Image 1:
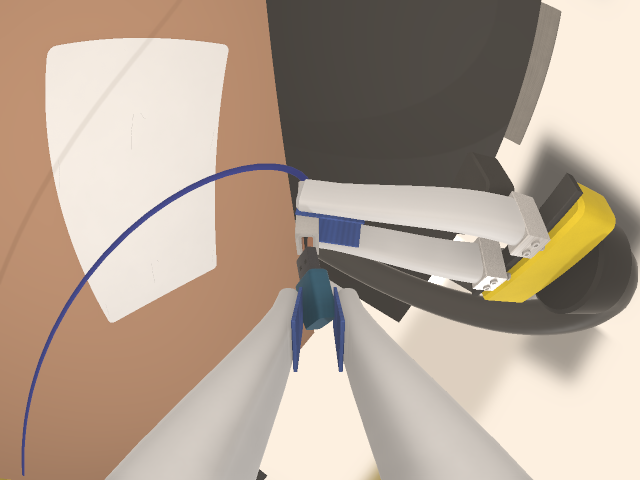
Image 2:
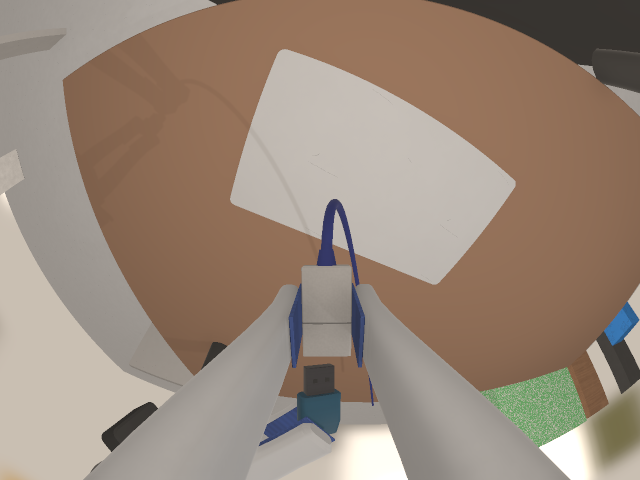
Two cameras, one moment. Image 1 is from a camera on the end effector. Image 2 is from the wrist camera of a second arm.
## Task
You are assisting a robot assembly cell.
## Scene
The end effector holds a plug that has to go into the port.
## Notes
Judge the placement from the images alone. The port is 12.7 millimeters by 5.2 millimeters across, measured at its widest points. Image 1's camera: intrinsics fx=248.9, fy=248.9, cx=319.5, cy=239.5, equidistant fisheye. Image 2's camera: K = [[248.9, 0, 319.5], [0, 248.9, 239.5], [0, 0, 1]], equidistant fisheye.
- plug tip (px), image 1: (305, 254)
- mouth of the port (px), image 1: (307, 245)
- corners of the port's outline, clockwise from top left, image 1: (301, 237), (312, 237), (313, 252), (302, 252)
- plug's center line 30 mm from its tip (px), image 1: (319, 319)
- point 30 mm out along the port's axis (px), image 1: (305, 307)
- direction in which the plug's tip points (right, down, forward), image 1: [-0.20, -0.81, 0.56]
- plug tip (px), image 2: (319, 365)
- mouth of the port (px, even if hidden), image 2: (327, 351)
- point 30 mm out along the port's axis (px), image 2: (327, 411)
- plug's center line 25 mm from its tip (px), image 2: (319, 419)
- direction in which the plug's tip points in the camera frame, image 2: [0.00, -0.97, 0.24]
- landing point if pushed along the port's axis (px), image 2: (318, 350)
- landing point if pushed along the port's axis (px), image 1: (306, 241)
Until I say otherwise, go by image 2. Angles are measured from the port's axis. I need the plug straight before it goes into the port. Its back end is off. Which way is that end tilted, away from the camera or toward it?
Toward the camera.
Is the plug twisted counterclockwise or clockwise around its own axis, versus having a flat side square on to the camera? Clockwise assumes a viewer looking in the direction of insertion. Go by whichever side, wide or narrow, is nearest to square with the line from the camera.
clockwise
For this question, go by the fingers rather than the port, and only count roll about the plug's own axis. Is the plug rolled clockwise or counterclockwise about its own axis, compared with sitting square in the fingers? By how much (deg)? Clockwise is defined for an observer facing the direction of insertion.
clockwise, 26°
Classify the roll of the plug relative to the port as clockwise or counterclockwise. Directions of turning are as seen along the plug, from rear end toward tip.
clockwise
